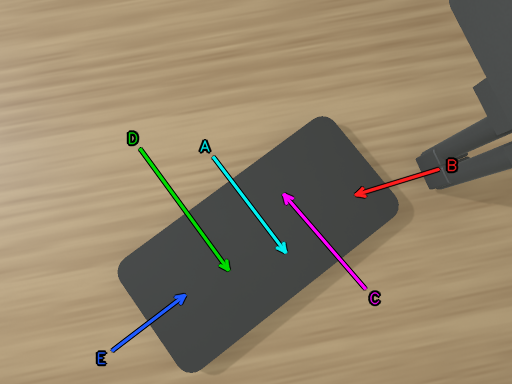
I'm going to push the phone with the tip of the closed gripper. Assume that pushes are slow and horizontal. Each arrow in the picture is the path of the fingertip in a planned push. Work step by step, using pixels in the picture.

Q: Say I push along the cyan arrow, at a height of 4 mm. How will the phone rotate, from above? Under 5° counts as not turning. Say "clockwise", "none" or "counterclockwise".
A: Center of mass: (260, 237)
Path: (213, 157) to (285, 251)
Looking along the push, its line passes 6 mm left of the center of mass.
Pushing on the left turns it clockwise.
Answer: clockwise
